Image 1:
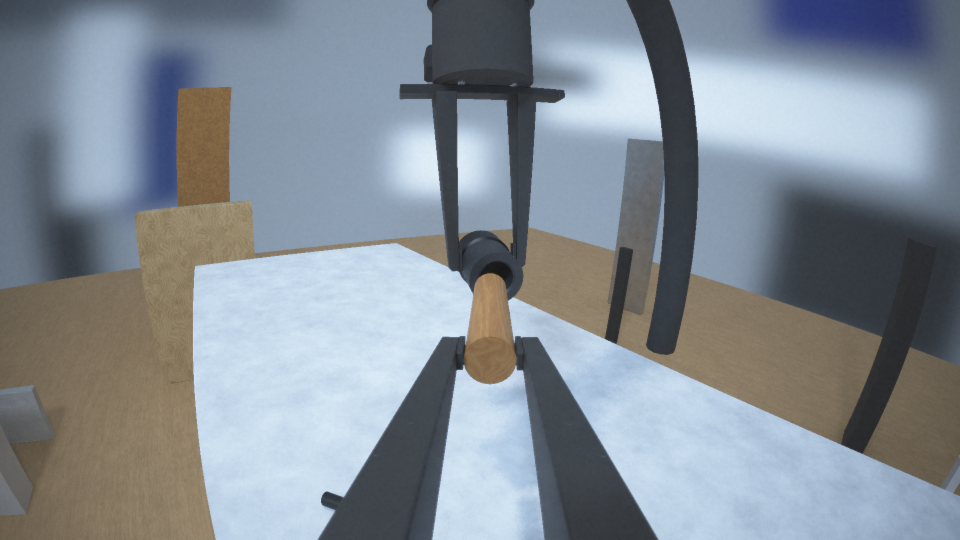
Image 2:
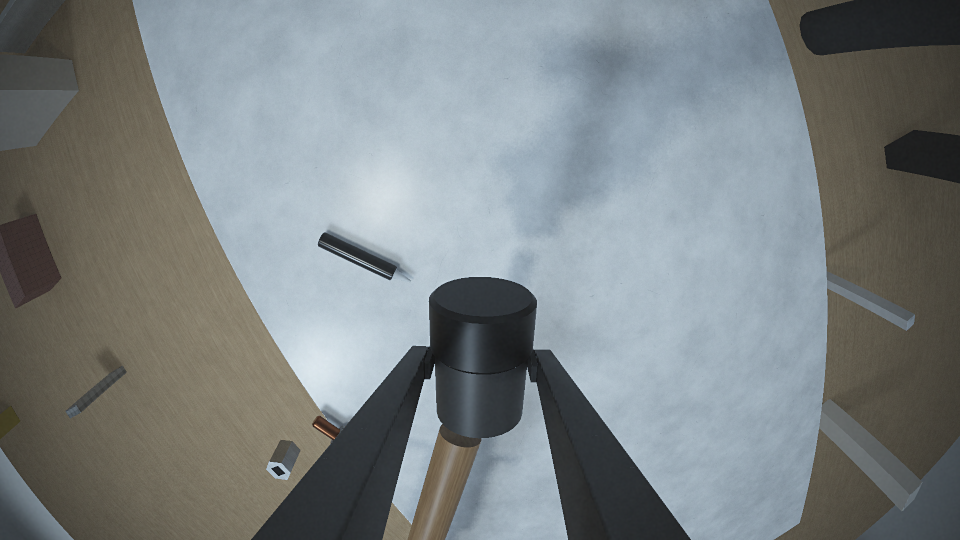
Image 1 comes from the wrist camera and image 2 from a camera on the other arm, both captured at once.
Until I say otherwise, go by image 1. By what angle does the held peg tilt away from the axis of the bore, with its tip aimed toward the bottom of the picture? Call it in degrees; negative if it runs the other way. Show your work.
Tip at (490, 288)
50 mm back along its center line: (490, 316)
If it were straight, that would be at (515, 328)
The difference has a component of 12.8 px toward the top of the picture
At about 1.91 px/mm, that's 12.8 / 1.91 = 6.7 mm
Its tail end leans asin(6.7 / 50) = 8° that way, so its tip points toward the bottom of the picture
Answer: 8

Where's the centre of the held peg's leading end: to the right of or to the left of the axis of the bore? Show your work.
Tip at (490, 288), bore at (496, 279)
Gap along the axis ≈ 14.2 mm
Pushed straight in, it lands at (484, 280)
Its miss has a component of 12.1 px to the left
Scale that way ≈ 1.59 px/mm
Offset = 12.1 / 1.59 = 7.6 mm
Answer: left

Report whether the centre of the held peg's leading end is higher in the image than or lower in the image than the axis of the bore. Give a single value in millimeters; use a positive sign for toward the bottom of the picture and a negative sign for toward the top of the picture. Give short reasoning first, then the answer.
Tip at (490, 288), bore at (496, 279)
Gap along the axis ≈ 14.2 mm
Pushed straight in, it lands at (484, 280)
Its miss has a component of 0.2 px toward the bottom of the picture
Scale that way ≈ 1.53 px/mm
Offset = 0.2 / 1.53 = 0.1 mm
Answer: 0.1

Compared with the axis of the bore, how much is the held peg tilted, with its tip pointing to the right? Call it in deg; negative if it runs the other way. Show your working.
Tip at (490, 288)
50 mm back along its center line: (490, 316)
If it were straight, that would be at (515, 328)
The difference has a component of 24.7 px to the left
At about 2.08 px/mm, that's 24.7 / 2.08 = 11.9 mm
Its tail end leans asin(11.9 / 50) = 14° that way, so its tip points to the right
Answer: 14
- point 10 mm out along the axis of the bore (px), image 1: (500, 285)
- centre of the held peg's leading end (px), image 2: (460, 433)
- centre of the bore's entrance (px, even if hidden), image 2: (479, 409)
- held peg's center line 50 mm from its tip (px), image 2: (435, 510)
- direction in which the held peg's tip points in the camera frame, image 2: [0.26, -0.94, -0.21]
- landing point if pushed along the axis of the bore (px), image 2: (460, 408)
